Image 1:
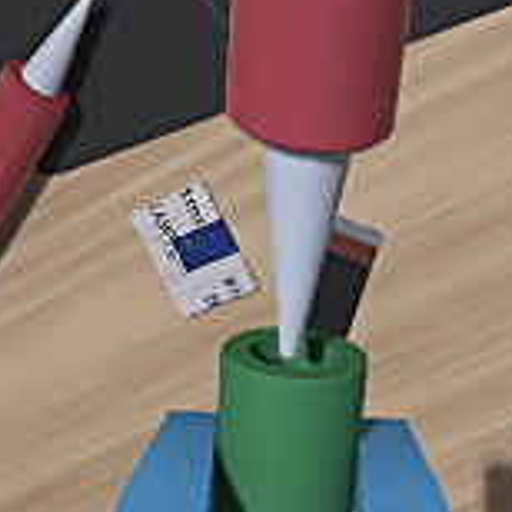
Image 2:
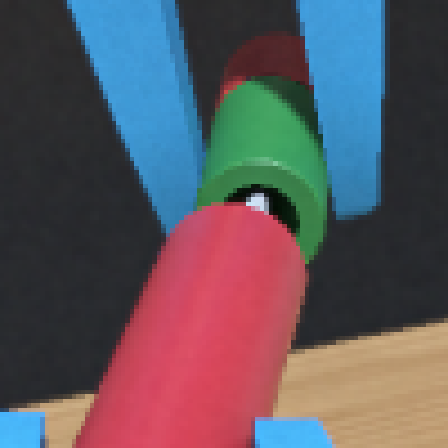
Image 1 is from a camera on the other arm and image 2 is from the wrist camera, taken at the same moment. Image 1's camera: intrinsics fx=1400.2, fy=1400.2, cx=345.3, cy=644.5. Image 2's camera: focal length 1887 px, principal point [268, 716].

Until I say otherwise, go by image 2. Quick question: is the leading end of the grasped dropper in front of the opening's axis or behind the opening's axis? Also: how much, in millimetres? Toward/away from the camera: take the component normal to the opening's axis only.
in front, 3.6 mm
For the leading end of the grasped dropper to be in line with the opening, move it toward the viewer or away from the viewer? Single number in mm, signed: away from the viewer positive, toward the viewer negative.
3.6
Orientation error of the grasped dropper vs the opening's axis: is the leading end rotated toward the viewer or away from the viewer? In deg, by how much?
away, 6.9°
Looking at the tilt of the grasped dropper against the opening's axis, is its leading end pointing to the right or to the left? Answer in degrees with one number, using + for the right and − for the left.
3.5
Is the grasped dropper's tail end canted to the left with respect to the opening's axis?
yes
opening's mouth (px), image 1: [294, 351]
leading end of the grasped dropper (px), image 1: [288, 353]
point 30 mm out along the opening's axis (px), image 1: [313, 95]
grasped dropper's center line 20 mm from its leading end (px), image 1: [303, 192]
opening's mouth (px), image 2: [258, 222]
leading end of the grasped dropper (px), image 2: [258, 201]
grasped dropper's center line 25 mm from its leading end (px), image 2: [235, 265]
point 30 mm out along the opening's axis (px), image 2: [241, 331]
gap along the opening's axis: 1.1 mm
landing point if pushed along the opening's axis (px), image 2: [259, 198]
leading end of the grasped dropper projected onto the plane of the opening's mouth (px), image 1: [288, 361]
